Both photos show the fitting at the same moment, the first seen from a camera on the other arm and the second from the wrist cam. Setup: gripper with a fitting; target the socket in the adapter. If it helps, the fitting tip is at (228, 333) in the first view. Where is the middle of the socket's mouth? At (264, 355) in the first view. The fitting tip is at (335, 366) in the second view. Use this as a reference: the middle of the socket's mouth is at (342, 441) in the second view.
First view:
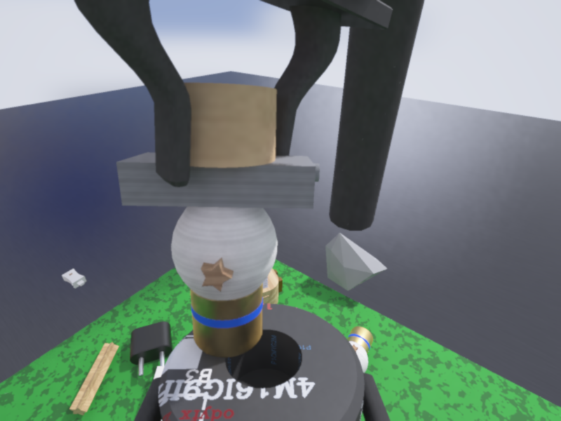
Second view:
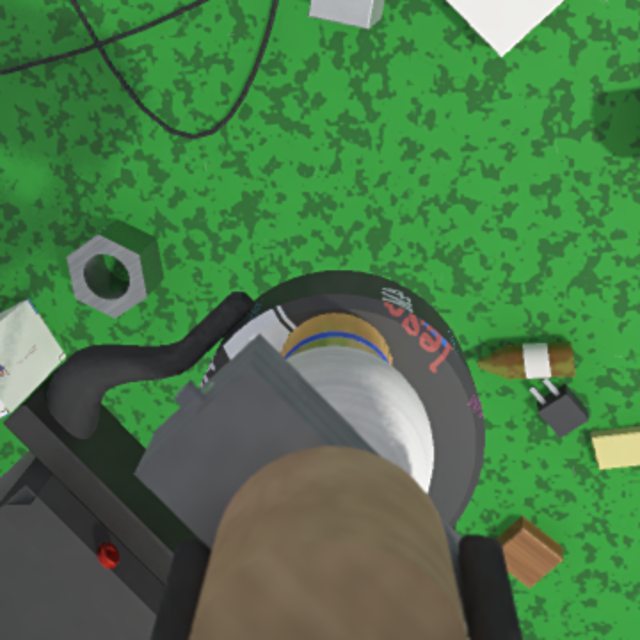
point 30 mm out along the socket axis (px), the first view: (262, 270)
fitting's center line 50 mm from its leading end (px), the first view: (224, 191)
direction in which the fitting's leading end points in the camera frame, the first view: [-0.03, 0.95, 0.30]
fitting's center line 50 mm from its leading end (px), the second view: (332, 514)
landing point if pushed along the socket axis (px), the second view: (335, 366)
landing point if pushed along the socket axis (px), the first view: (228, 334)
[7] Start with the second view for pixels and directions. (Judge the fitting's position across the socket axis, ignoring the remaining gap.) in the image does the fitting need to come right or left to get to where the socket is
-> right
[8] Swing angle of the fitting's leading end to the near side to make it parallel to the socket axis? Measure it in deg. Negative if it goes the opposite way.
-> 0
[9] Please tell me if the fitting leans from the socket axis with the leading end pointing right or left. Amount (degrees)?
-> left, 1 degree
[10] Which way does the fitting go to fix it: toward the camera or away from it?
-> Away from the camera, 16 mm.
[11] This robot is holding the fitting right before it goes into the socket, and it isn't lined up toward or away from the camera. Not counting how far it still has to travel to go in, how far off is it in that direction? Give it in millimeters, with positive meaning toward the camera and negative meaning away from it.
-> +16 mm
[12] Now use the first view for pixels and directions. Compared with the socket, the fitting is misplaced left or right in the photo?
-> Left
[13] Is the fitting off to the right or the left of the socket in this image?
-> The left
